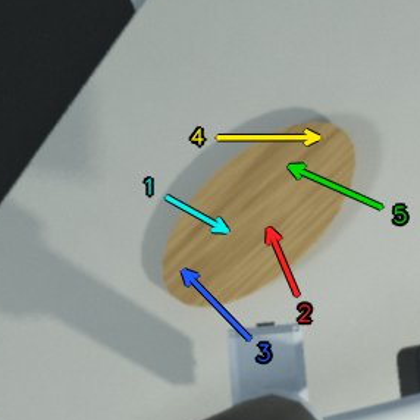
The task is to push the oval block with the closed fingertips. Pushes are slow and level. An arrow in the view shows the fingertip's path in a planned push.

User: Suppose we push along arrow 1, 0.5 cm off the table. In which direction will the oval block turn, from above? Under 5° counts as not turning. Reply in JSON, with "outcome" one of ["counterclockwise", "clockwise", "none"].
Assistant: {"outcome": "counterclockwise"}
